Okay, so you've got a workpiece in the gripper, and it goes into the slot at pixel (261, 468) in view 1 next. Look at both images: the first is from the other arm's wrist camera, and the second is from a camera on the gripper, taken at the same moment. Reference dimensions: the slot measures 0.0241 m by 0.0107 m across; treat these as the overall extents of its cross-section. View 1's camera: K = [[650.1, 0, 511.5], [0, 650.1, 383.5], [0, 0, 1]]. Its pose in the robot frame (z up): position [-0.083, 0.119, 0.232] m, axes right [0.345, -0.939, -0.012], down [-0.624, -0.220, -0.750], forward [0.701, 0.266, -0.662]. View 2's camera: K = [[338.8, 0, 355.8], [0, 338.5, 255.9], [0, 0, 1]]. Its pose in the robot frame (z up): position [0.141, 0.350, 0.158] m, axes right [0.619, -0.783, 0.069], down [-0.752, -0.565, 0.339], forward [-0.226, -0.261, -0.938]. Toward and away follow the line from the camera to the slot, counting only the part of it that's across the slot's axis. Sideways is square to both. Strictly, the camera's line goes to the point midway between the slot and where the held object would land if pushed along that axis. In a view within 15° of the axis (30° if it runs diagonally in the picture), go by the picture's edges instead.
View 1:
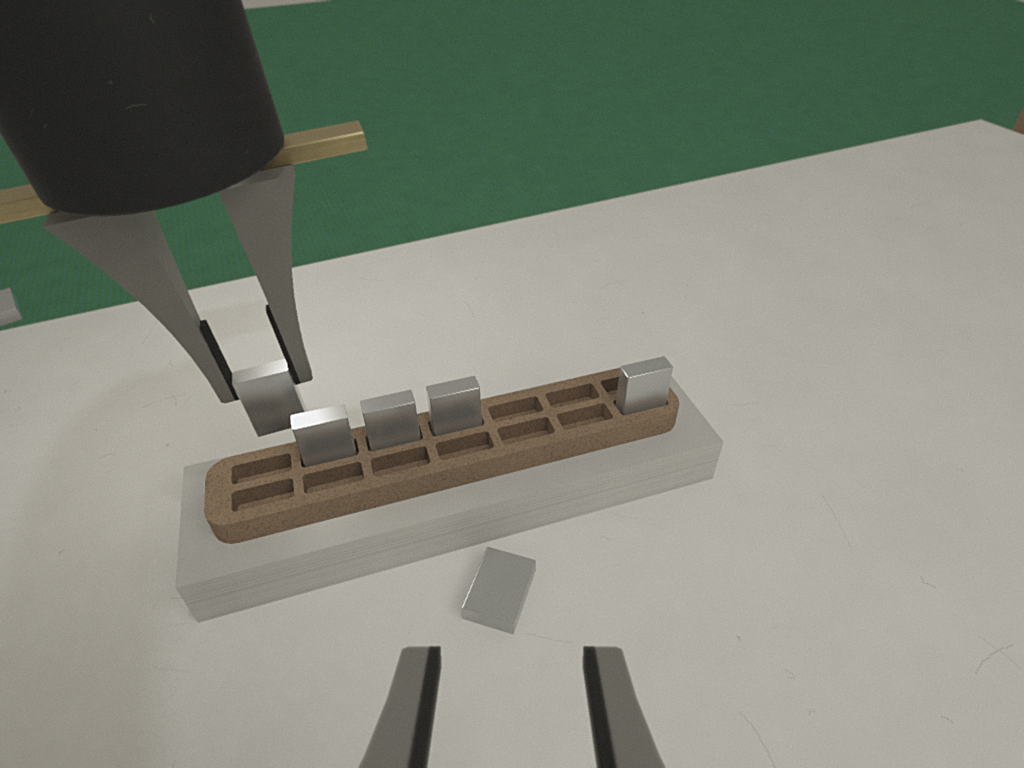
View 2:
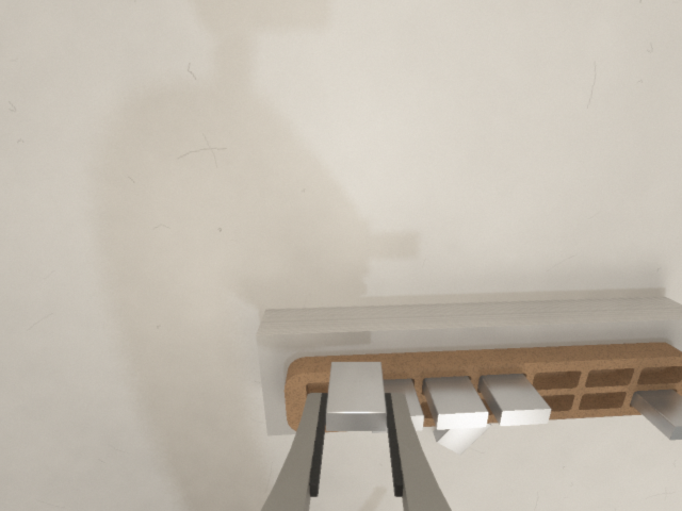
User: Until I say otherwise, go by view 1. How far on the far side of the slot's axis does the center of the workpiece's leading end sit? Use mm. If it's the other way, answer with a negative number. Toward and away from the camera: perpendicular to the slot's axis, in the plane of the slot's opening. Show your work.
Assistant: View 1: leading end at (283, 424), slot at (261, 468)
View 2: leading end at (356, 369), slot at (331, 391)
Let g be the gap along the axis, d the offset away from view 1's camera, and s the offset to the right in view 1
s ≈ 14.2 mm
In view 1 it looks 14.5 mm out along the axis: 0.71 g + 0.7 d - 0.02 s = 14.5
In view 2 it looks -8.6 mm out along the axis: 0.66 g - 0.73 d - 0.16 s = -8.6
Solving: g = 6.5 mm, d = 14.5 mm
Answer: +14.5

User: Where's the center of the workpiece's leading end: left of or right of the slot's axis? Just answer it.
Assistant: Right

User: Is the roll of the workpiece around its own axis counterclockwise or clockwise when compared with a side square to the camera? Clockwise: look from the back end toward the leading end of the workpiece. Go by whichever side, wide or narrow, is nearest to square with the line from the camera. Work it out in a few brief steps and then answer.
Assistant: Across its leading end, its midline runs from (257, 431) to (308, 417)
Square to the camera, that would run from (258, 434) to (307, 413)
So it's rolled about 12° clockwise
Answer: Clockwise
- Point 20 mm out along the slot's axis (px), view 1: (248, 435)
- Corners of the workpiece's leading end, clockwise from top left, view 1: (257, 424), (307, 410), (309, 423), (257, 437)
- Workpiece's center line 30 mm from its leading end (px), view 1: (259, 371)
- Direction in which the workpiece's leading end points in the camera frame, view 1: [0.08, 0.75, 0.66]
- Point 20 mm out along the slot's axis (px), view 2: (331, 425)
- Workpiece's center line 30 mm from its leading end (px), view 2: (356, 422)
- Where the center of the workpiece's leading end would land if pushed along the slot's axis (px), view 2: (355, 360)
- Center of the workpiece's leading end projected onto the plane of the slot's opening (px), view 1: (286, 434)
